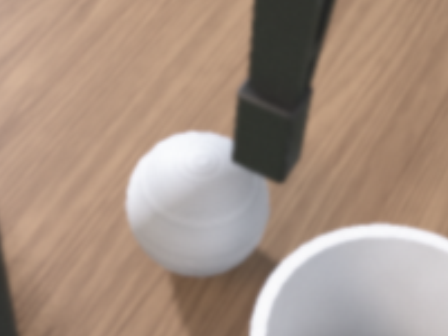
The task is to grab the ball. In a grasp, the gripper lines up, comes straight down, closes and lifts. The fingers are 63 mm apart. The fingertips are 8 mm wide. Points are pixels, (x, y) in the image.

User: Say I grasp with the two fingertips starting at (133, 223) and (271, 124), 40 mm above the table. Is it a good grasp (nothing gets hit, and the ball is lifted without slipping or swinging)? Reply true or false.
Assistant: false
